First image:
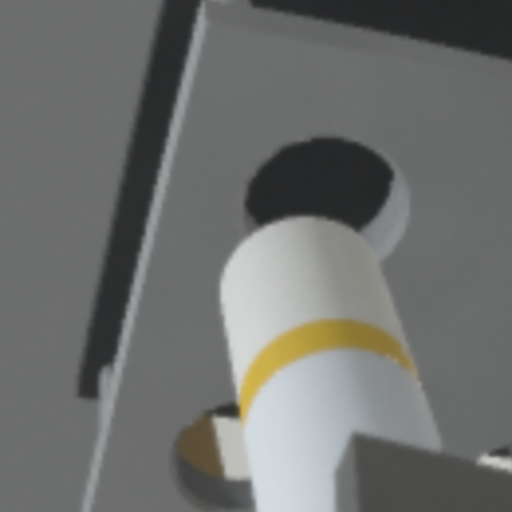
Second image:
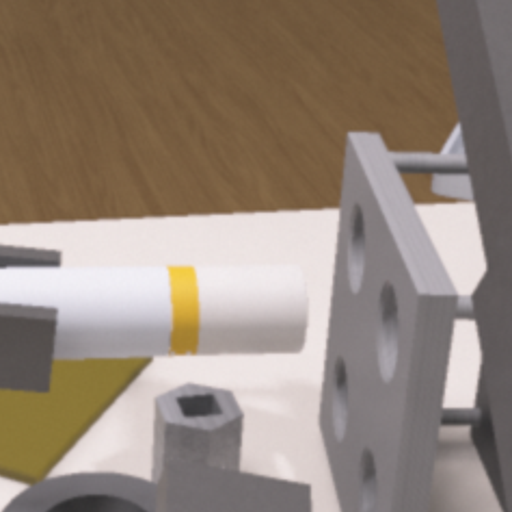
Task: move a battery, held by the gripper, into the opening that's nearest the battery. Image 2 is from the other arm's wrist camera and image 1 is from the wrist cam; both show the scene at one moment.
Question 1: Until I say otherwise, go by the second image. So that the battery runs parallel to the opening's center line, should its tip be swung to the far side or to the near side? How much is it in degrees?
near side, 3°
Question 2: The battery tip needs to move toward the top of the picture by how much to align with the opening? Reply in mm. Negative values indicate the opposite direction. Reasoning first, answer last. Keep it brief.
Tip at (299, 308), opening at (387, 331)
Gap along the axis ≈ 19.0 mm
Pushed straight in, it lands at (389, 310)
Its miss has a component of 21.2 px toward the top of the picture
Scale that way ≈ 4.81 px/mm
Offset = 21.2 / 4.81 = 4.4 mm
Answer: -4.4
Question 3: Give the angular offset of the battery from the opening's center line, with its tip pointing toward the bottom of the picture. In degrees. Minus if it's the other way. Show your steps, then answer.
Tip at (299, 308)
30 mm back along its center line: (155, 311)
If it were straight, that would be at (154, 306)
The difference has a component of 5.3 px toward the bottom of the picture
At about 4.92 px/mm, that's 5.3 / 4.92 = 1.1 mm
Its tail end leans asin(1.1 / 30) = 2° that way, so its tip points toward the top of the picture
Answer: -2
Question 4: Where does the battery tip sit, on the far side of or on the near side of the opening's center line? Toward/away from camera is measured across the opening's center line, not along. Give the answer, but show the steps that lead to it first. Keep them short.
The second image: tip at (299, 308), opening at (387, 331)
The first image: tip at (301, 287), opening at (324, 210)
Let g be the gap along the axis, d the offset away from the second image's camera, and s the offset downward in the second image
s ≈ -4.4 mm
In the second image it looks 18.1 mm out along the axis: 0.98 g + 0.21 d = 18.1
In the first image it looks 7.9 mm out along the axis: 0.52 g + 0.85 d - 0.02 s = 7.9
Solving: g = 19.0 mm, d = -2.4 mm
Answer: near side
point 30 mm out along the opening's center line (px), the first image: (357, 352)
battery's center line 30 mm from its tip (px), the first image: (341, 441)
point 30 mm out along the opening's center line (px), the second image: (245, 329)
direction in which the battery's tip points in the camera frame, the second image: [0.99, -0.01, 0.16]
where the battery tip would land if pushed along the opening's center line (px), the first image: (284, 202)
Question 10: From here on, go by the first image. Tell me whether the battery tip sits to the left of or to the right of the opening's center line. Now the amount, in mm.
left, 4.5 mm
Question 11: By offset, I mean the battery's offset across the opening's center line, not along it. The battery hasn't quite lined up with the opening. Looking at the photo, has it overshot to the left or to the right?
It has overshot to the left.
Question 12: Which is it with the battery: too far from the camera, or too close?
Too close to the camera, 2.3 mm.
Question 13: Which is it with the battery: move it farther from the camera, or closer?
Move it farther from the camera, 2.3 mm.
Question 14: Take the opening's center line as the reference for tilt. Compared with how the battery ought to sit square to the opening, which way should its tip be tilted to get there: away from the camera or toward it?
Toward it
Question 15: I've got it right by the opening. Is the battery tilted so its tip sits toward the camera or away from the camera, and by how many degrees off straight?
Tip away from the camera, 3°
